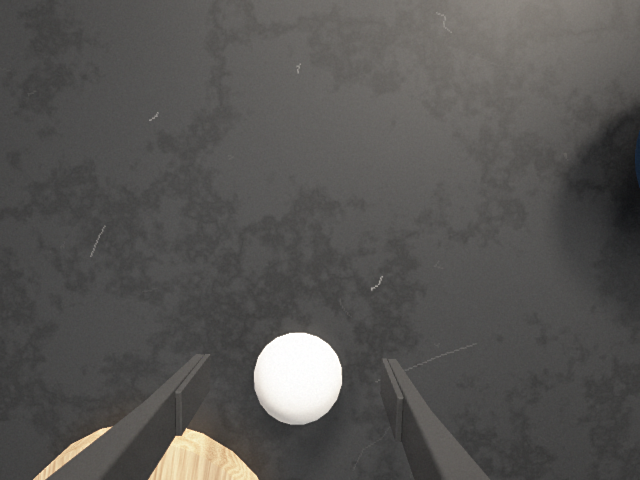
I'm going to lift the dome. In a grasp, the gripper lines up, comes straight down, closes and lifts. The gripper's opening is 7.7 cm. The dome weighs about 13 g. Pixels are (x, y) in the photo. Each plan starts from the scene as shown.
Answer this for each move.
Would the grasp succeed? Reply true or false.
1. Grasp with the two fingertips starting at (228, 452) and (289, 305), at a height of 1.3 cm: false
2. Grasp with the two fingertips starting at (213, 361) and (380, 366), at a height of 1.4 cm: false
